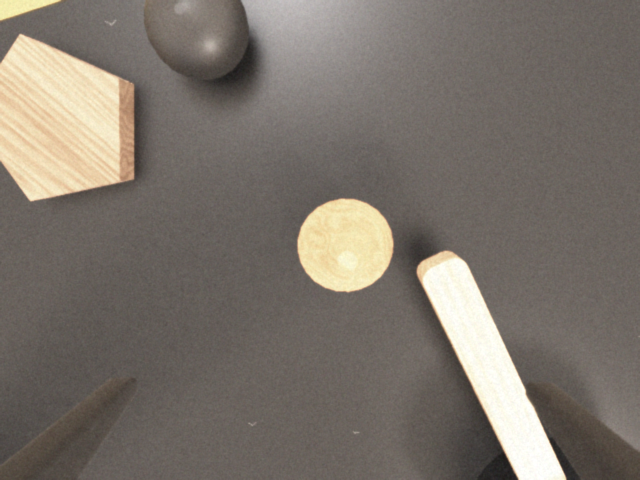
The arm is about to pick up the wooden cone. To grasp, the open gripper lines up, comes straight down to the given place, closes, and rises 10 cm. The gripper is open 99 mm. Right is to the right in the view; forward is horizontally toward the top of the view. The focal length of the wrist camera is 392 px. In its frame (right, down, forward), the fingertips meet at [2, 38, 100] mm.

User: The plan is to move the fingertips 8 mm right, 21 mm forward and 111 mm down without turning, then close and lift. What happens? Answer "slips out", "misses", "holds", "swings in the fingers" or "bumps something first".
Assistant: misses

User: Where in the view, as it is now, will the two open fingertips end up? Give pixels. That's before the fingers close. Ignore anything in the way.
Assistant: [250, 224] and [442, 224]

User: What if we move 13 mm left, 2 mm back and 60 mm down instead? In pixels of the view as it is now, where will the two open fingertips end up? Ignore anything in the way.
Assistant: [177, 302] and [421, 304]

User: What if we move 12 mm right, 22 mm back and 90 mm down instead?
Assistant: [253, 318] and [455, 319]

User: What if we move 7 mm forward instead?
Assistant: [134, 358] and [528, 362]

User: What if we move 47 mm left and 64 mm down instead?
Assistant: [99, 294] and [334, 295]
